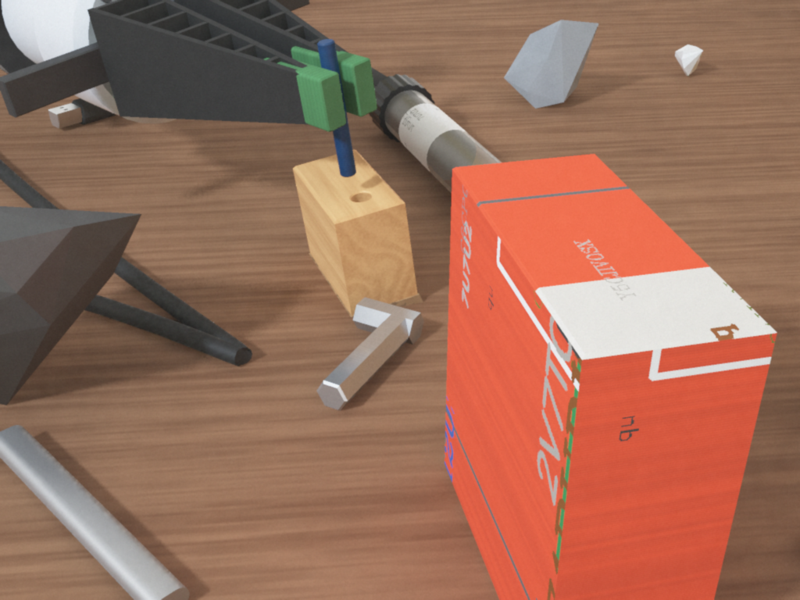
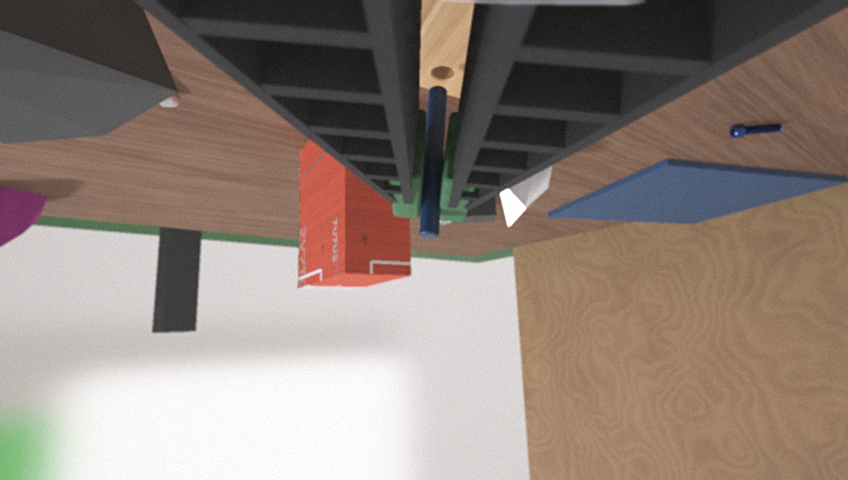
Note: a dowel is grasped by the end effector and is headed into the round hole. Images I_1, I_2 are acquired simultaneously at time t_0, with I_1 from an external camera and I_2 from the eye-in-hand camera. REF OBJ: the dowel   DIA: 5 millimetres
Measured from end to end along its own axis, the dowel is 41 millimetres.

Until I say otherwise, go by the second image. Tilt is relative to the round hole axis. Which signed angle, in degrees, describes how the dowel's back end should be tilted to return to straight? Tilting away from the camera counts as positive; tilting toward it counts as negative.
+2°
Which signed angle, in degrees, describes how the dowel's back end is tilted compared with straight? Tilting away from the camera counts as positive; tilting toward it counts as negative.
-2°
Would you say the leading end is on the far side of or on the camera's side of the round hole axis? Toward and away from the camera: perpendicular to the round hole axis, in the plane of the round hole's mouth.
camera's side
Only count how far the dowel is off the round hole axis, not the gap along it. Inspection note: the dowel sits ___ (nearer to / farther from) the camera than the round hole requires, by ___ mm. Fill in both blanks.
Nearer to, 3.2 mm
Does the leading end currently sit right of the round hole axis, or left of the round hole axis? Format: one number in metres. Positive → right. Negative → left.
-0.0010
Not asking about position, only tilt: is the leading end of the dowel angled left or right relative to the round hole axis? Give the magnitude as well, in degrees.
1° left
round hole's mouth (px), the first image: (361, 196)
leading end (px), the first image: (348, 174)
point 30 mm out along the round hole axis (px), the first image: (346, 105)
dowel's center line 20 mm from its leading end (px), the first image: (337, 112)
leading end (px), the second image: (438, 90)
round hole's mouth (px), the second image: (443, 74)
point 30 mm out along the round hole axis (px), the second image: (434, 173)
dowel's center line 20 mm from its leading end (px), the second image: (433, 157)
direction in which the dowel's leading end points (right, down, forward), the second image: [0.06, -0.96, 0.27]
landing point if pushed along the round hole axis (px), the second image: (440, 66)
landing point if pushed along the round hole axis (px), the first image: (352, 195)
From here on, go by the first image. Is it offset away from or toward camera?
Away
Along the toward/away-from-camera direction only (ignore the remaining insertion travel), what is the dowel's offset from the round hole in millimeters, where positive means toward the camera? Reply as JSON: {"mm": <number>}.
{"mm": -2.0}
